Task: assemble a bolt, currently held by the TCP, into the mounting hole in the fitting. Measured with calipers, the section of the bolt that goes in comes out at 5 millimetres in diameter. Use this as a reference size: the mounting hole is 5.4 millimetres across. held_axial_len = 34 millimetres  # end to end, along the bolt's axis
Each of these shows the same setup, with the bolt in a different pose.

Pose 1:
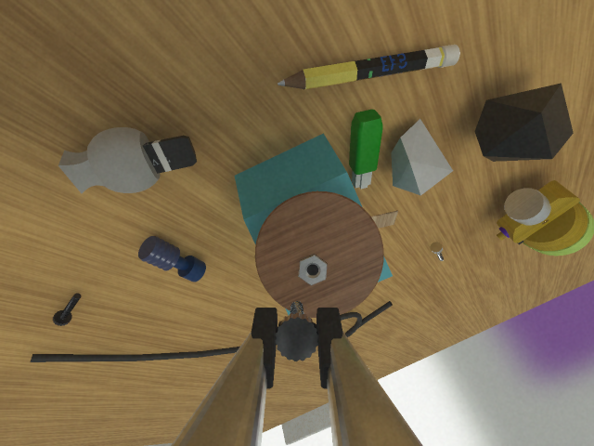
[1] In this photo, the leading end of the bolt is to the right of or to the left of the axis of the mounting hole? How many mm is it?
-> 5.5 mm left

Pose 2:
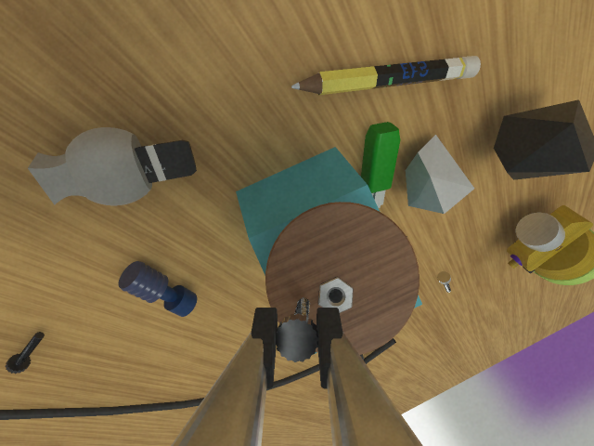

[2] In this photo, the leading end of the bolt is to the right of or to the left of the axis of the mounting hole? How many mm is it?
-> 12.4 mm left

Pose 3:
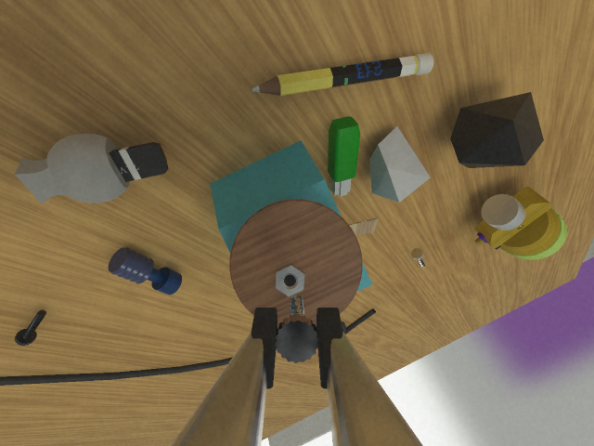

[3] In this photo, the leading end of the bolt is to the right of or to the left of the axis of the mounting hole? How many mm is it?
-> 3.2 mm right

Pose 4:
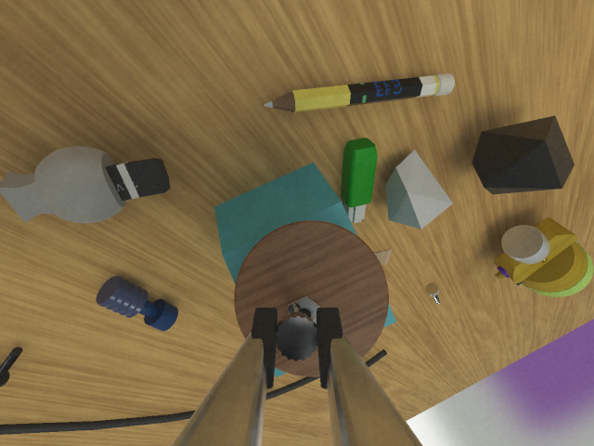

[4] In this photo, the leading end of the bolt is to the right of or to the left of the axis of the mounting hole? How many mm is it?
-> 3.8 mm left

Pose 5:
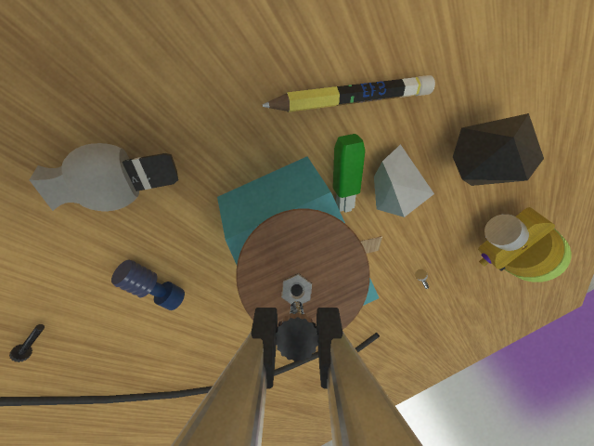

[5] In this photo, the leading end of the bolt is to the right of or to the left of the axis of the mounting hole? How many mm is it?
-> 0.1 mm right

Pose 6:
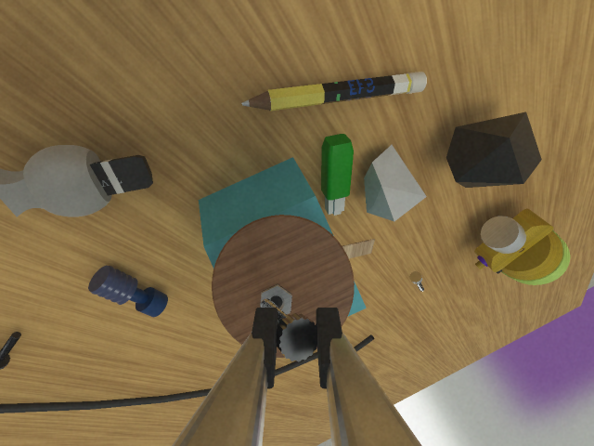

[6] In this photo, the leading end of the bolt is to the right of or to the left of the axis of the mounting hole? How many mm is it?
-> 2.9 mm left
